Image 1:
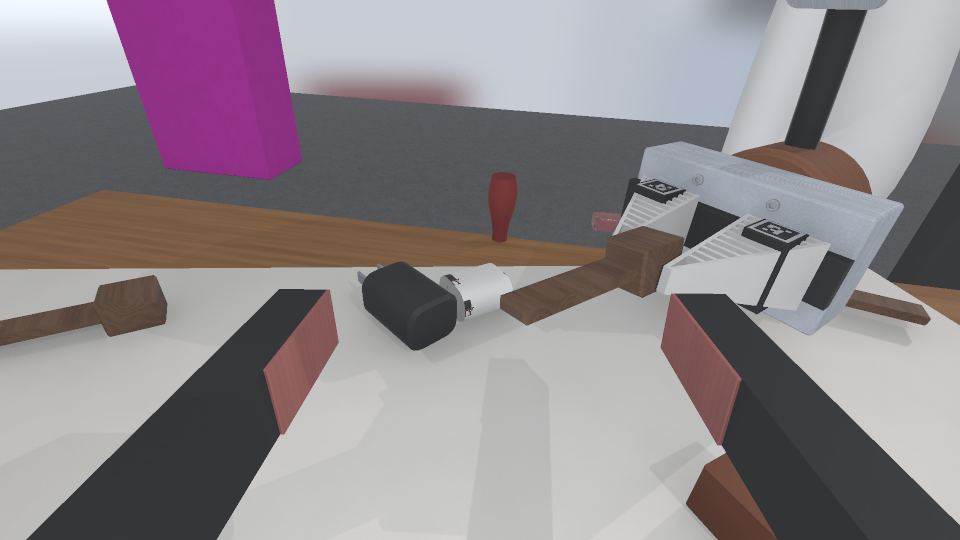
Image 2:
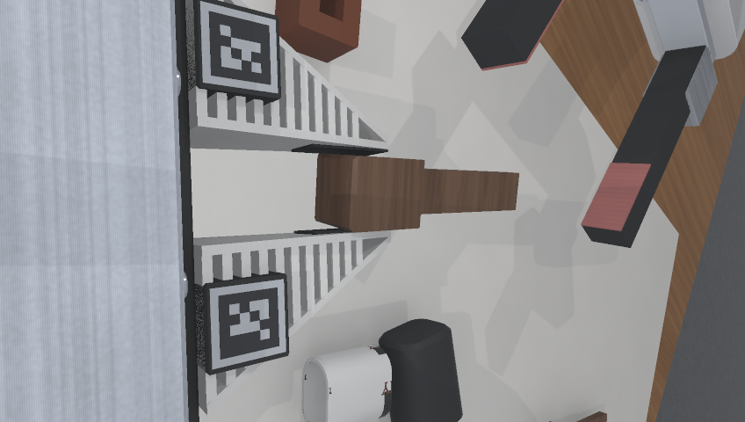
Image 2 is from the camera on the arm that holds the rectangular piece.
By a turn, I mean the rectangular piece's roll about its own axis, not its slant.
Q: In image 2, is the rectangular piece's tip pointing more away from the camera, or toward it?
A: away
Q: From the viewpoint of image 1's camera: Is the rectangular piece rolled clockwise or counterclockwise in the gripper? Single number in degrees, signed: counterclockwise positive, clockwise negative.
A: 9
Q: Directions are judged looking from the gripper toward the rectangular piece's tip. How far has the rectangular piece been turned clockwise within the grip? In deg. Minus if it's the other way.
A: 9
